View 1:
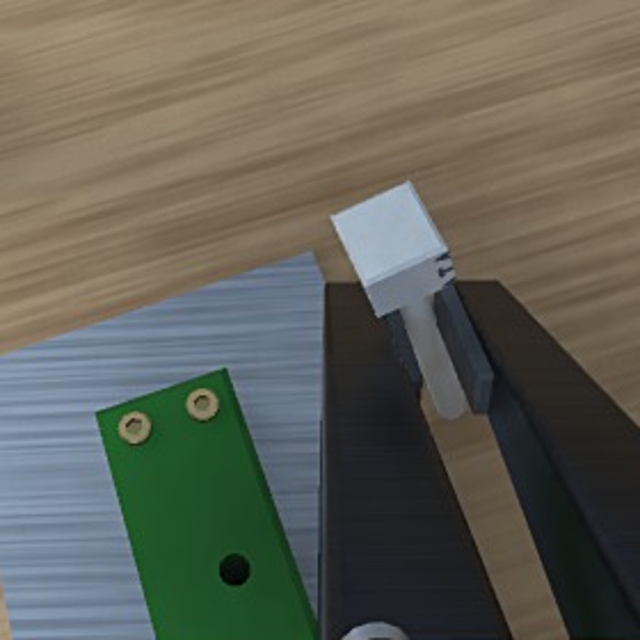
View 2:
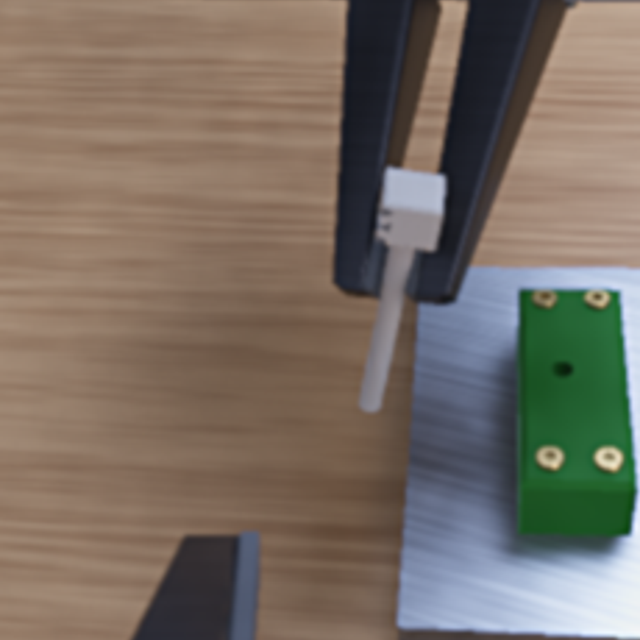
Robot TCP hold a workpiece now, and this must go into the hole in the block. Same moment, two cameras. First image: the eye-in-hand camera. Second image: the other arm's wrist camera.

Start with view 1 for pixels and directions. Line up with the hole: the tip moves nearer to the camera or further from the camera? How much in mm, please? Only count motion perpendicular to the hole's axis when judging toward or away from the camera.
Nearer, 23.3 mm
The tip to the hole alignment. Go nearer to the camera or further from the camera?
Nearer
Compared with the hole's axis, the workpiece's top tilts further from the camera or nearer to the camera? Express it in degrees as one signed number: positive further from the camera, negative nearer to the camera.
-1.8
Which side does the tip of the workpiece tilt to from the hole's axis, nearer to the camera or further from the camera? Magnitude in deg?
Further, 1.8°
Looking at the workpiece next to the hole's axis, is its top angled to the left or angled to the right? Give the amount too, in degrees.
Left, 10.6°
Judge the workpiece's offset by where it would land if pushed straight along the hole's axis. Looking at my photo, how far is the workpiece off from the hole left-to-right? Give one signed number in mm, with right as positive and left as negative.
+31.6 mm
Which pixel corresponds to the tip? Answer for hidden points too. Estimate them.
(451, 406)
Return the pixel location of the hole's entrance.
(234, 569)
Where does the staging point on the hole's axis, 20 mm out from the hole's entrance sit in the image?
(220, 527)
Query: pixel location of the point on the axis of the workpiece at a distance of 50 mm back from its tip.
(395, 255)
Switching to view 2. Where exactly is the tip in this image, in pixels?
(369, 405)
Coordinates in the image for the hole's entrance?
(562, 369)
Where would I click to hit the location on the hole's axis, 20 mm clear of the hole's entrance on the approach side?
(567, 295)
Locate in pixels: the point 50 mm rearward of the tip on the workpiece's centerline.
(409, 215)
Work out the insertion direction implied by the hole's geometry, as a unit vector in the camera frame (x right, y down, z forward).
[0.06, 0.72, 0.70]
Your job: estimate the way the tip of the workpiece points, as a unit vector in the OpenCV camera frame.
[-0.12, 0.68, 0.73]
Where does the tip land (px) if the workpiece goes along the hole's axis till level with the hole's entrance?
(369, 407)
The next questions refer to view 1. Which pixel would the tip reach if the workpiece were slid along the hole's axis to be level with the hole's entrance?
(450, 407)
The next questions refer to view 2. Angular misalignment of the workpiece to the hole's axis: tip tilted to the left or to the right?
Left
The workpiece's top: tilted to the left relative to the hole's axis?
No
